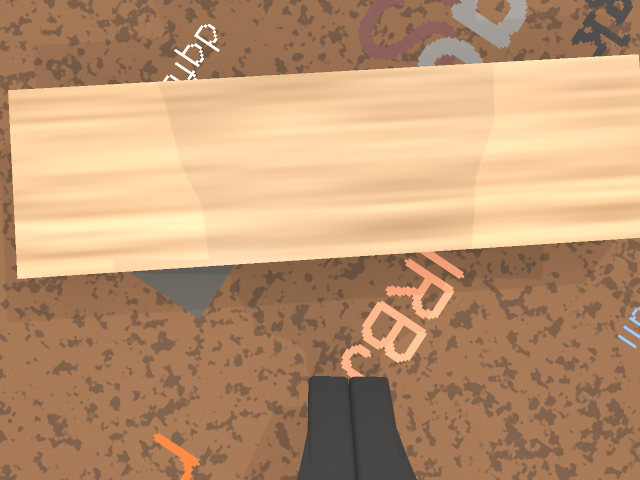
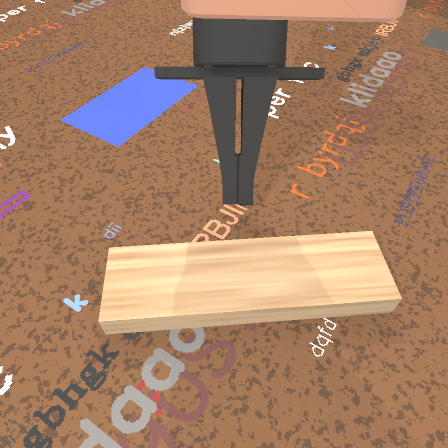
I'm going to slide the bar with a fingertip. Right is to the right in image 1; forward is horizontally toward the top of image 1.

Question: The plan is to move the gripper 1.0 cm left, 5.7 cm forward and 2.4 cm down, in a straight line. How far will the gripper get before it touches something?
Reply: About 1.9 cm
